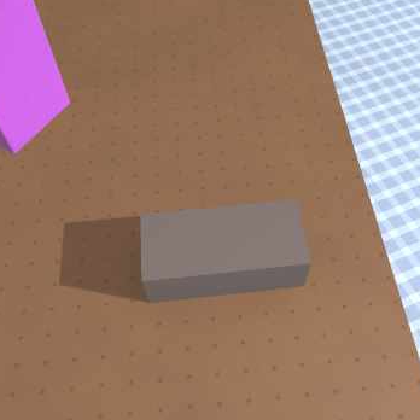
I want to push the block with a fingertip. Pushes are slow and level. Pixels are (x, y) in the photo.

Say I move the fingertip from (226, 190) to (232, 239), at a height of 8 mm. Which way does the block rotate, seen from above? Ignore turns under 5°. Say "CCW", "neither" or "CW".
CW
